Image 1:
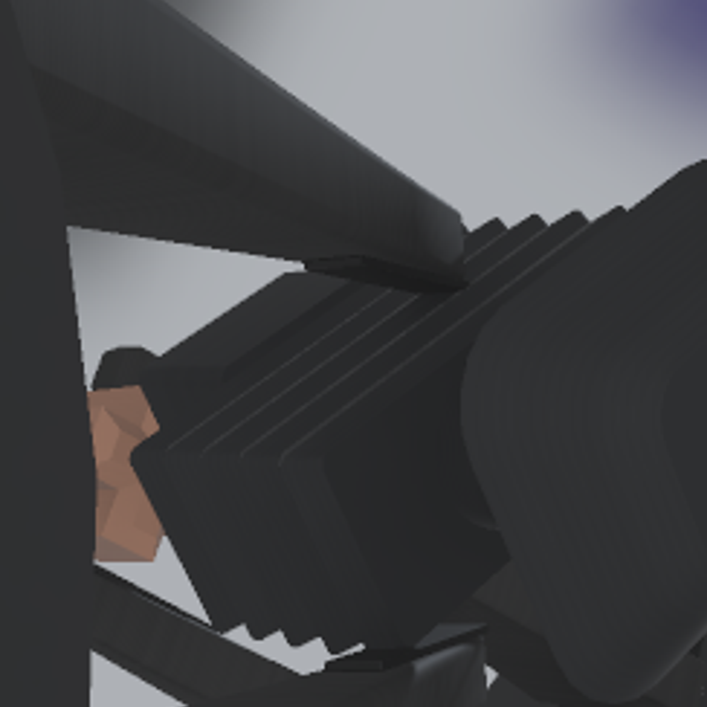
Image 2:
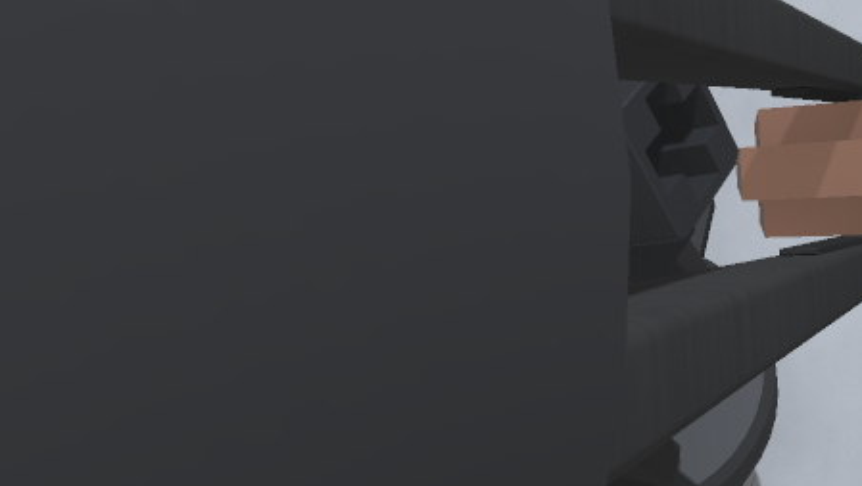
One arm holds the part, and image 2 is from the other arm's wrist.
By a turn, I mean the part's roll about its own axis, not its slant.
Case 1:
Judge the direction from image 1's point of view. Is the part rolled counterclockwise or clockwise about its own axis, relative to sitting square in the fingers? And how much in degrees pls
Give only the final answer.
29° counterclockwise
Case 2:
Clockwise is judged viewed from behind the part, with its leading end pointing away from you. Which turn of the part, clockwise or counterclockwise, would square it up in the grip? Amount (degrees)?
29° clockwise
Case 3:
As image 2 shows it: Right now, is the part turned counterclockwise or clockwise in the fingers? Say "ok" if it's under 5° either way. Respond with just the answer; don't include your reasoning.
clockwise
